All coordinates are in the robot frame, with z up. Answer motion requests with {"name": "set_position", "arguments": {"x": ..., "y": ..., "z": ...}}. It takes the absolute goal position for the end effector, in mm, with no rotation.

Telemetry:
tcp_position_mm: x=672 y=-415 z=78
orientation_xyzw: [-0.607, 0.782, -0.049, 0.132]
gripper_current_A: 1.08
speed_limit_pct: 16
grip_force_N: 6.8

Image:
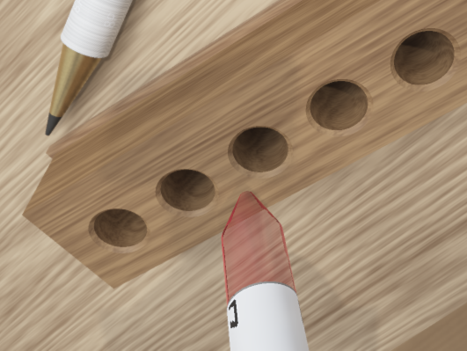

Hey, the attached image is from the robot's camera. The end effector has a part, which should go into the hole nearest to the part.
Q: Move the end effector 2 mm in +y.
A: {"name": "set_position", "arguments": {"x": 672, "y": -413, "z": 78}}
